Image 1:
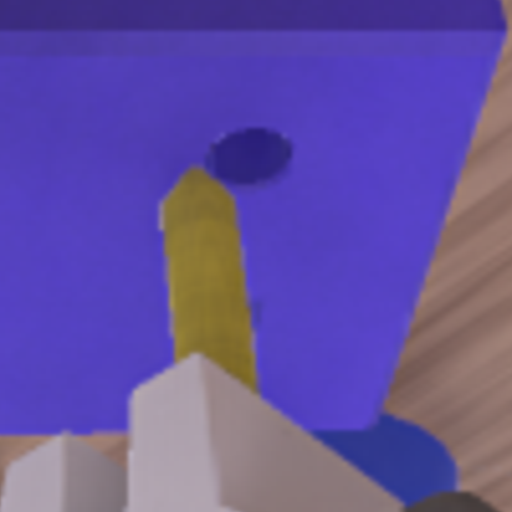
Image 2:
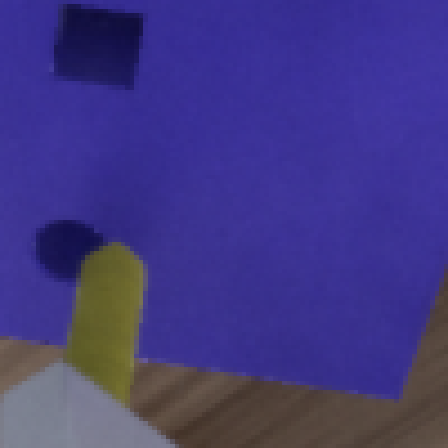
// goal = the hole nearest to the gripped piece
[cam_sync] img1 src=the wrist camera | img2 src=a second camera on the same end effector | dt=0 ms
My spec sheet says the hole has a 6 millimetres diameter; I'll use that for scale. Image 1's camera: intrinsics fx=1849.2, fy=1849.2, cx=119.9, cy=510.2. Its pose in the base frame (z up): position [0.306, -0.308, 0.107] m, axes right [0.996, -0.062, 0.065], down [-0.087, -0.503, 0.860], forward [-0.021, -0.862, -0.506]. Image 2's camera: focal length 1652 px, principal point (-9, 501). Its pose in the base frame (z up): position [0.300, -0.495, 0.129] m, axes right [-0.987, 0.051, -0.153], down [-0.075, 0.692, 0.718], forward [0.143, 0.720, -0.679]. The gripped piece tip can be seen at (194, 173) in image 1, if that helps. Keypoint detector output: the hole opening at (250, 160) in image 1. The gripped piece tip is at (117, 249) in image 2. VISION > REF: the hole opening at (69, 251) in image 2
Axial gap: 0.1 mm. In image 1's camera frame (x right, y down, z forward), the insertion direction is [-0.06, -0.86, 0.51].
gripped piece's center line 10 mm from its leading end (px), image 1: (206, 284)
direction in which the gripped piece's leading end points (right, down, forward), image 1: [-0.06, -0.86, 0.51]
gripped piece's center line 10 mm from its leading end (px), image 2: (104, 327)
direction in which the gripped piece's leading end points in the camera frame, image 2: [0.15, -0.72, 0.68]
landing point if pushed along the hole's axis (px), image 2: (117, 248)
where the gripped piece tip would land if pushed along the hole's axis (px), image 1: (194, 171)
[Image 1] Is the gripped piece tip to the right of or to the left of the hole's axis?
left
